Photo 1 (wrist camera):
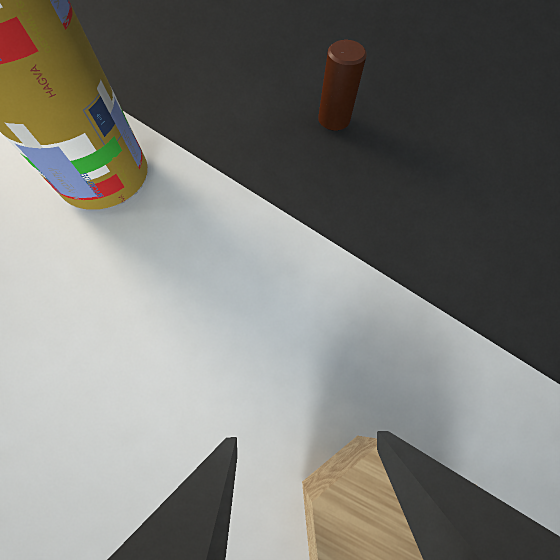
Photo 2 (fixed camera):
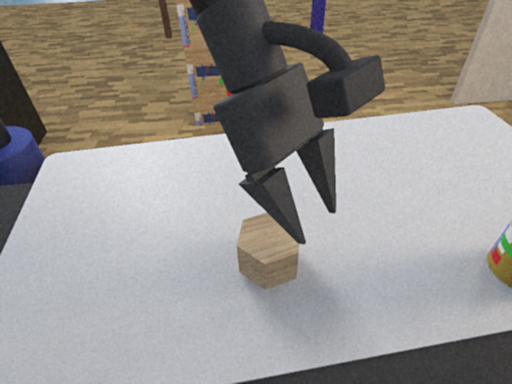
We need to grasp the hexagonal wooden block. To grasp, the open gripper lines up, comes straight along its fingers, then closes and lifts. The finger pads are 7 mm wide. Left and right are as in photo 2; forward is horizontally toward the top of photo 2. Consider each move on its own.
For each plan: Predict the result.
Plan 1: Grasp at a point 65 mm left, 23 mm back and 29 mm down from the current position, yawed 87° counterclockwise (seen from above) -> The fingers miss it, and close on air.
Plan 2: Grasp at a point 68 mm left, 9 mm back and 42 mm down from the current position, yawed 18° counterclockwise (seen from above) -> A finger hits the hexagonal wooden block on the way in.
